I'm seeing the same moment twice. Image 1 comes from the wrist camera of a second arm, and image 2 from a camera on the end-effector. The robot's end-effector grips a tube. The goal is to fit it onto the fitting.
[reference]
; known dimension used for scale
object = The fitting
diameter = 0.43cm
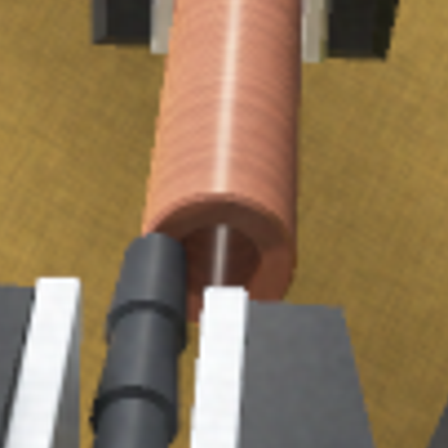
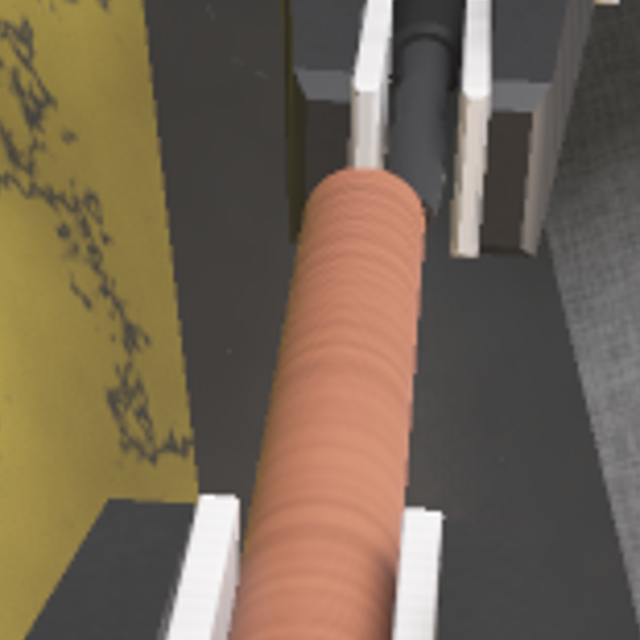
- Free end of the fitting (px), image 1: (155, 260)
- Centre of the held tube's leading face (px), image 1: (217, 263)
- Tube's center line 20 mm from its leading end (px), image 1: (232, 87)
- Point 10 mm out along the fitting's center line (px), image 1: (168, 160)
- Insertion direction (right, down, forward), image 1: [-0.08, 0.54, -0.84]
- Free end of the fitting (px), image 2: (411, 218)
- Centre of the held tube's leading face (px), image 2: (364, 220)
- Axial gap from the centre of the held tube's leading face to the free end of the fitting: 0 mm
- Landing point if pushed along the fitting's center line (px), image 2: (364, 218)
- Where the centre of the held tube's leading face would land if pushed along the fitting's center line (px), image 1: (216, 266)

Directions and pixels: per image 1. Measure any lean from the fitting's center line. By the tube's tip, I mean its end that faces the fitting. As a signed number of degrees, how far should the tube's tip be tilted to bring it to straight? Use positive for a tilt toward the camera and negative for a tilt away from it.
-2°

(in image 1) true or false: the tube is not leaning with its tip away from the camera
true

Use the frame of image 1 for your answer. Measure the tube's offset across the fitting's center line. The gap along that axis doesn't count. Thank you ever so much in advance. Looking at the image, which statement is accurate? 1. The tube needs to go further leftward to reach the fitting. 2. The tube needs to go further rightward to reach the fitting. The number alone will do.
1

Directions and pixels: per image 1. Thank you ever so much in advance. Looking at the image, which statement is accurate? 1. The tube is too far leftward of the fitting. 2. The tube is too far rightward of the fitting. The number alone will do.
2
